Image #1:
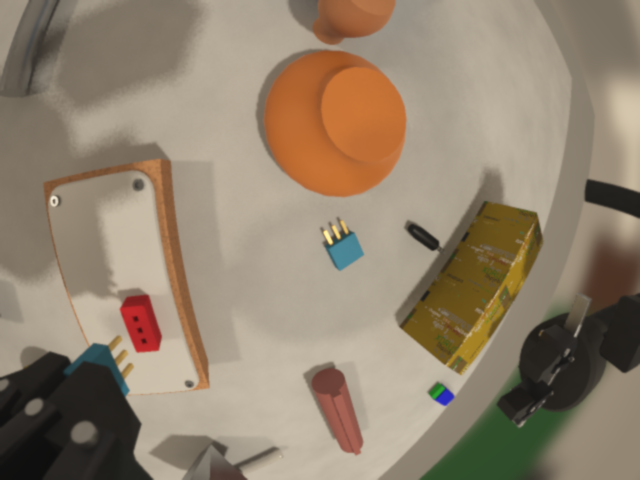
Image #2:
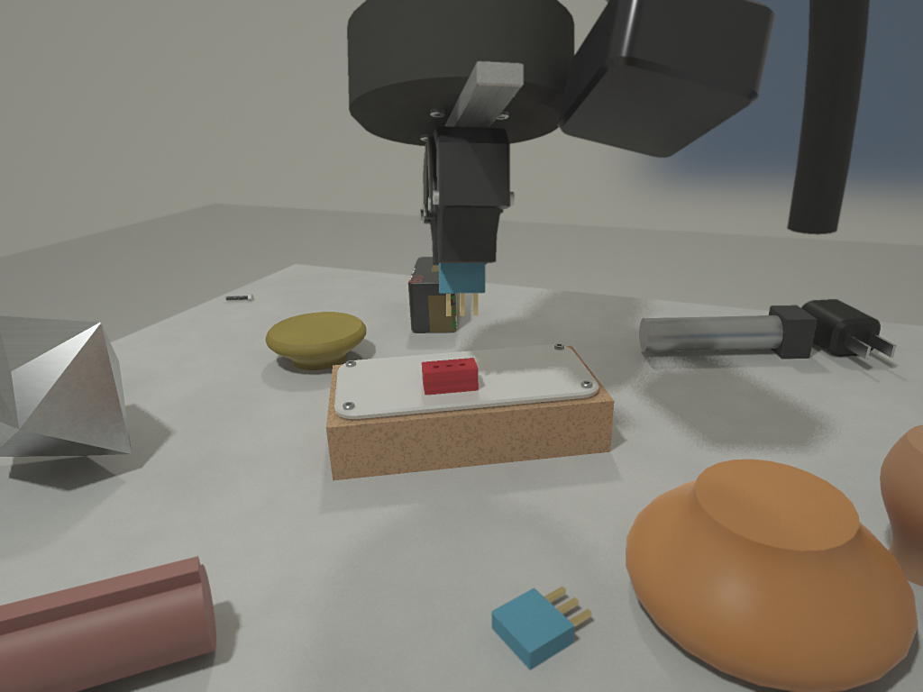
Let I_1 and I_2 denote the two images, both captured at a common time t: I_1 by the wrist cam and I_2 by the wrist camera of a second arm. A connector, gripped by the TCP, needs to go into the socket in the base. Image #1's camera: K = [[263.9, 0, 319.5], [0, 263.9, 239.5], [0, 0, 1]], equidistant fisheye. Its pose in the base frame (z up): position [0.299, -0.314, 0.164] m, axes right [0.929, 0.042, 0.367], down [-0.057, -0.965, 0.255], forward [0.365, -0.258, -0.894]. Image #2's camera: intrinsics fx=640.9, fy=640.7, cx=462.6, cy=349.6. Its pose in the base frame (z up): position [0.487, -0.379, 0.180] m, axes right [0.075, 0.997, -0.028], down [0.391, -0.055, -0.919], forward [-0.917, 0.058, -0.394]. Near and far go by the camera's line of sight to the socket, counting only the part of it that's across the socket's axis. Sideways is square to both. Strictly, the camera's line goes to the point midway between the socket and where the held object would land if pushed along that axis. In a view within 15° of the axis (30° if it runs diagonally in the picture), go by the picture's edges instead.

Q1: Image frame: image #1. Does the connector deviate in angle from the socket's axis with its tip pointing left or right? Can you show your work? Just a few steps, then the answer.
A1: Tip at [125, 351]
10 mm back along its center line: [109, 370]
If it were straight, that would be at [118, 373]
The difference has a component of 9.8 px left
At about 3.49 px/mm, that's 9.8 / 3.49 = 2.8 mm
Its tail end leans asin(2.8 / 10) = 16° that way, so its tip points right
Answer: right
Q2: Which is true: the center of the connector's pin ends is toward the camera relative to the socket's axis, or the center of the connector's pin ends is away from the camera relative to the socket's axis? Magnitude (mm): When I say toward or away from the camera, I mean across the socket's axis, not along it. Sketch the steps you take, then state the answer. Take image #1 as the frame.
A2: Image #1: tip at [125, 351], socket at [139, 330]
Image #2: tip at [462, 315], socket at [449, 365]
Let g be the gap along the axis, d the offset away from image #1's camera, and s the offset to the right in image #1
s ≈ -1.9 mm
In image #1 it looks 8.2 mm out along the axis: 0.61 g + 0.79 d + 0.01 s = 8.2
In image #2 it looks 18.0 mm out along the axis: 0.91 g + 0.22 d - 0.35 s = 18.0
Solving: g = 20.3 mm, d = -5.3 mm
Answer: toward, 5.3 mm
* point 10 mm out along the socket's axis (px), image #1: [133, 346]
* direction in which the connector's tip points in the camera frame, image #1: [-0.06, -0.22, 0.97]
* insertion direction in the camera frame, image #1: [-0.37, -0.26, 0.89]
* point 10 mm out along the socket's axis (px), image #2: [448, 341]
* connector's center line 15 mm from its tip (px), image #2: [461, 274]
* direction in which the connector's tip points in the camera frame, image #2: [0.01, 1.00, 0.09]
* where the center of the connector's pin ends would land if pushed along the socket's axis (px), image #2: [463, 365]
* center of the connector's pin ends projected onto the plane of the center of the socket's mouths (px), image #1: [138, 318]
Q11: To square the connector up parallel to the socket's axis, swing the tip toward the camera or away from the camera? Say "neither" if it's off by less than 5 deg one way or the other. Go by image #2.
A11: away
